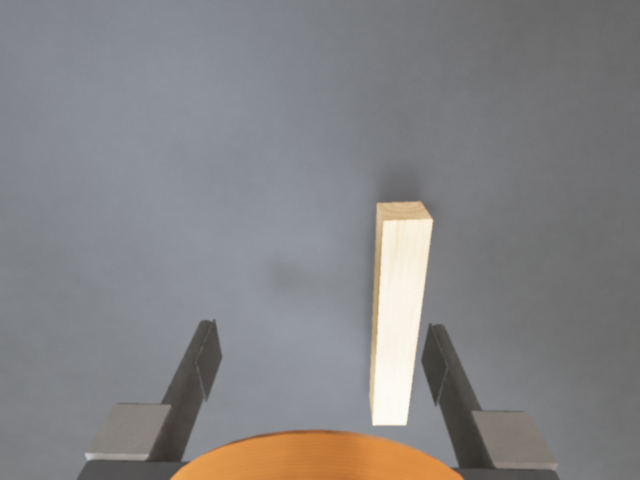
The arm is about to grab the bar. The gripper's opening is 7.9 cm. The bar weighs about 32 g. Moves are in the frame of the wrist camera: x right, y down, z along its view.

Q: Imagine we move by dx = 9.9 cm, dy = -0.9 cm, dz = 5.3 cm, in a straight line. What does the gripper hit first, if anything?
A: The bar

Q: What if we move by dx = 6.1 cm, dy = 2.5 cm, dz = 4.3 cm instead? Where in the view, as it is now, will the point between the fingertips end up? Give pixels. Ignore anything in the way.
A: (439, 363)

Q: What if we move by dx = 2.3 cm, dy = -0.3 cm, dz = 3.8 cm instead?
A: (366, 311)
